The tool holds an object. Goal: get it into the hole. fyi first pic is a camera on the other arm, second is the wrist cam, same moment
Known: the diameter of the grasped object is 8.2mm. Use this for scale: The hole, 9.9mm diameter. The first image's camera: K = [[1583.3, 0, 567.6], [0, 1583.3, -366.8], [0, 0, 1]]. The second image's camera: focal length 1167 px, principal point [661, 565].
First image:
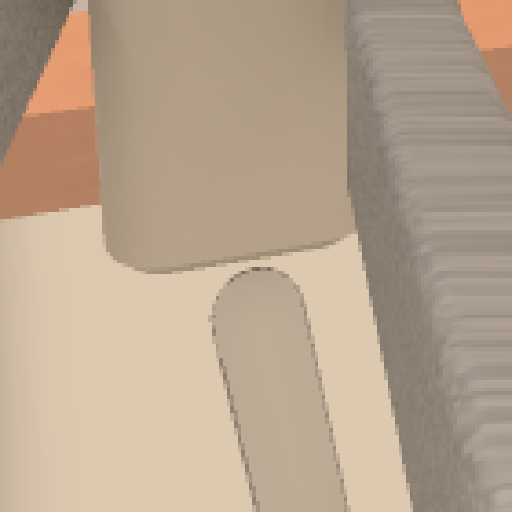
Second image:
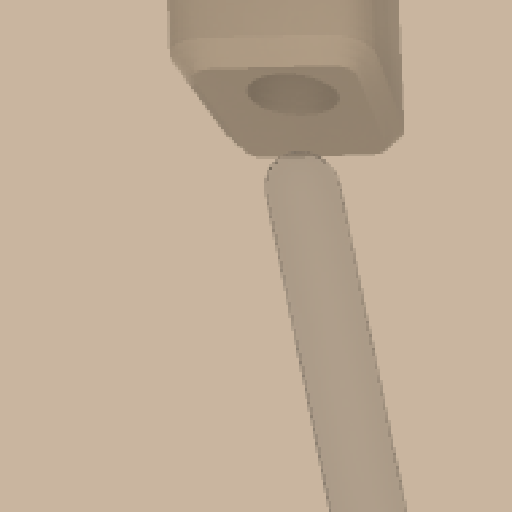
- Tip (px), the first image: [250, 279]
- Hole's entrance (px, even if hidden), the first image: [247, 211]
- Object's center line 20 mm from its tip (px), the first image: [290, 458]
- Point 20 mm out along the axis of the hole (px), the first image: [254, 404]
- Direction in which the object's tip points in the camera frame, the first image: [-0.12, -0.94, -0.31]
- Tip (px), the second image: [296, 155]
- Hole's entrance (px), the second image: [293, 95]
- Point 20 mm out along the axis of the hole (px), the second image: [300, 270]
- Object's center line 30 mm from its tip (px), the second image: [349, 415]
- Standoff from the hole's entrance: 7 mm
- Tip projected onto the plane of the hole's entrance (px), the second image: [293, 95]
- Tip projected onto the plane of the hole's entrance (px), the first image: [247, 211]
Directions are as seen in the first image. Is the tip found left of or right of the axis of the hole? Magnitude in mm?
0 mm
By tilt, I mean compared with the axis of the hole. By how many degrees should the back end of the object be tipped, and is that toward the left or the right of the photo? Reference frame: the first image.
9°, toward the left.
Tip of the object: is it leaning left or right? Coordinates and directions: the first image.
Left.
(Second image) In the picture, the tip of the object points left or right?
left
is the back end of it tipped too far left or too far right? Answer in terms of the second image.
right
